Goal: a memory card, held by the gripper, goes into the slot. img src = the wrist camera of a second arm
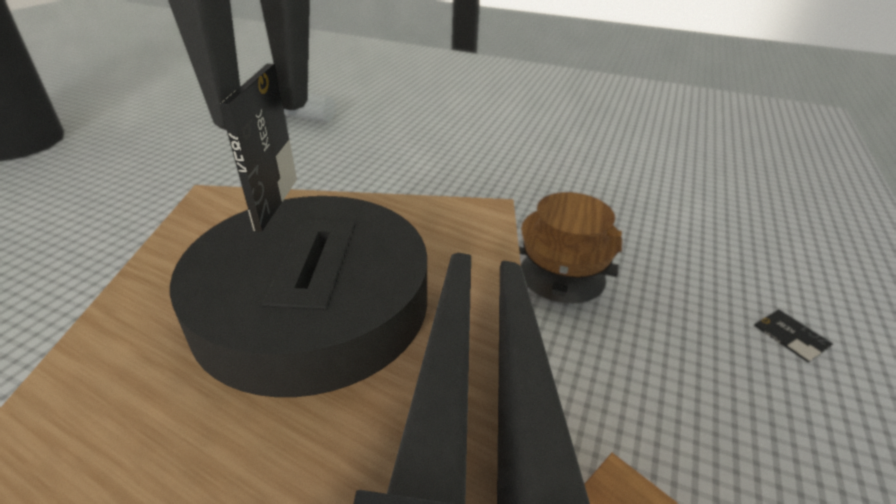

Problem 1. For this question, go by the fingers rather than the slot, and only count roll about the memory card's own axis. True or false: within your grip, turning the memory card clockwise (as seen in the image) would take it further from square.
False
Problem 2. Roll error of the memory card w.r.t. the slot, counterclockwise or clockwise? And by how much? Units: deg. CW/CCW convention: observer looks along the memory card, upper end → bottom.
clockwise, 4°
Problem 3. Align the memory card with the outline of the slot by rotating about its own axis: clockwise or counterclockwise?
counterclockwise
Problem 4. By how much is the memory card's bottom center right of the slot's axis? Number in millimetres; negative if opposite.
-6.5
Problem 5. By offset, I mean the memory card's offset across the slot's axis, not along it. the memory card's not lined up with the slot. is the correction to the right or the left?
to the right
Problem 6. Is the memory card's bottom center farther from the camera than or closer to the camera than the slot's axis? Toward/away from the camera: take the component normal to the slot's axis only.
farther
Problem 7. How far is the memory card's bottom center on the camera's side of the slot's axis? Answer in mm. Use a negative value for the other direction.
-3.3
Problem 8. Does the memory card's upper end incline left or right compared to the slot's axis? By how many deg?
left, 1°
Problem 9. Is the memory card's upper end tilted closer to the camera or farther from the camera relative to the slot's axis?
closer
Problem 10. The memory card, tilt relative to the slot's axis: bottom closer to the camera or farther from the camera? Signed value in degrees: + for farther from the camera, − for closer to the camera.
2
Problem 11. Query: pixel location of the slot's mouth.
(313, 258)
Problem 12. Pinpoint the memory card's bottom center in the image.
(277, 204)
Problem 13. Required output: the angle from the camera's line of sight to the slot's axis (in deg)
53°
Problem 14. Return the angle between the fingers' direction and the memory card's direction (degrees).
8°
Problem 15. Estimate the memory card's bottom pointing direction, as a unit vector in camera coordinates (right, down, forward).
[-0.02, 0.77, 0.63]
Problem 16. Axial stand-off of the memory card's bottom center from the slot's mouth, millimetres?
16.7 mm
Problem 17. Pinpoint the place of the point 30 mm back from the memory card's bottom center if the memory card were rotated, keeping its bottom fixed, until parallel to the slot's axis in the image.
(253, 89)
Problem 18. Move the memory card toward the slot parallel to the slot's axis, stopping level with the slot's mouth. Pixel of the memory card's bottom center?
(287, 255)
